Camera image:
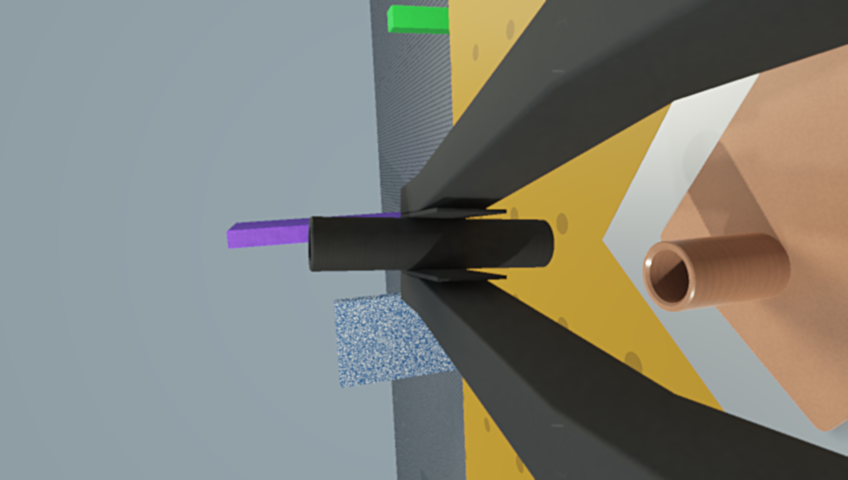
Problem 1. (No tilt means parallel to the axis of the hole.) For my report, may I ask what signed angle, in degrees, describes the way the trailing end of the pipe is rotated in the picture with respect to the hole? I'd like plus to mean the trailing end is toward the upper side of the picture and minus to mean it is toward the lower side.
+4°
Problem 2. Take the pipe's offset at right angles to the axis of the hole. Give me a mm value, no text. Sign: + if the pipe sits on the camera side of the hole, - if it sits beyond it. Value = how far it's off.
-21.0
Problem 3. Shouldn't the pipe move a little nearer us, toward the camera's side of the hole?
Yes
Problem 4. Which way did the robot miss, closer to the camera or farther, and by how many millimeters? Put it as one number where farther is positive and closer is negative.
+21.0 mm
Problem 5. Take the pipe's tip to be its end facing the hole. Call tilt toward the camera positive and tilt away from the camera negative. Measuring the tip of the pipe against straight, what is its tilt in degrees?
-2°
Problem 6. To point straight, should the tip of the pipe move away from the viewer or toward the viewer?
toward
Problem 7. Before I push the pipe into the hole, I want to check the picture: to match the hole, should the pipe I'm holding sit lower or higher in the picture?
lower
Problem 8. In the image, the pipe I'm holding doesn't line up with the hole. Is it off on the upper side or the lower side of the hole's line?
upper
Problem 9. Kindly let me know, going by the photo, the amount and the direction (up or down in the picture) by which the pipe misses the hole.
Up, 13.7 mm
